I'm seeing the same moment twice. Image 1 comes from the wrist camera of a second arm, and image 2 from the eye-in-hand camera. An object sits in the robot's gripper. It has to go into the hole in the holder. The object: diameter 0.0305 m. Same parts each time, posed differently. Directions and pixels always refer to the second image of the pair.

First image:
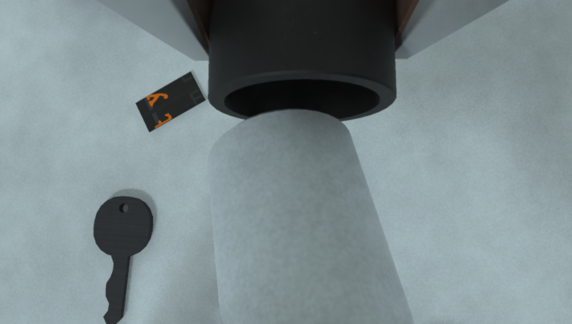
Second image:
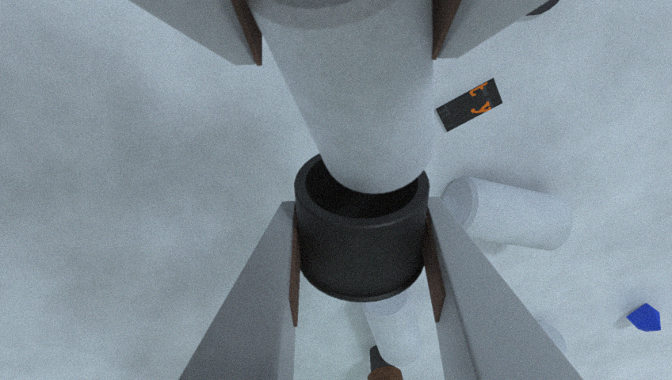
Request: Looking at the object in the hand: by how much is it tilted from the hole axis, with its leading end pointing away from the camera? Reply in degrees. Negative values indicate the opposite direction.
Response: 27
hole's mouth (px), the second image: [361, 180]
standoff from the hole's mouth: 8.9 mm

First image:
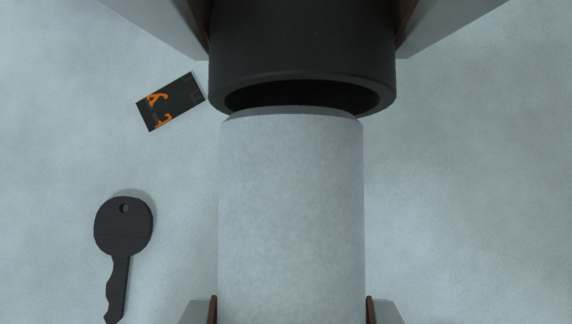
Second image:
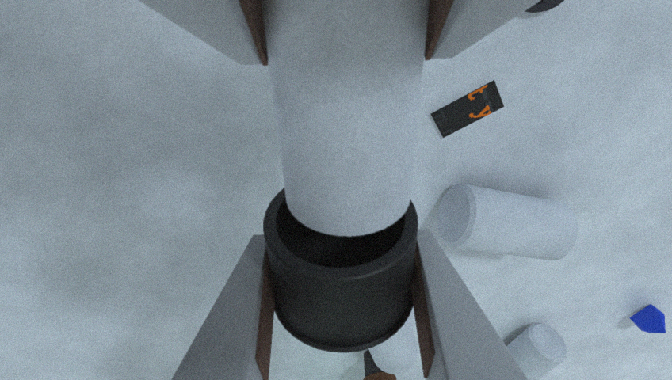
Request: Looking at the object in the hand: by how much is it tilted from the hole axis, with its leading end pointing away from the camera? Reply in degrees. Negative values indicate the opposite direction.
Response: -3
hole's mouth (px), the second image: [340, 216]
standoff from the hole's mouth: 1.9 mm
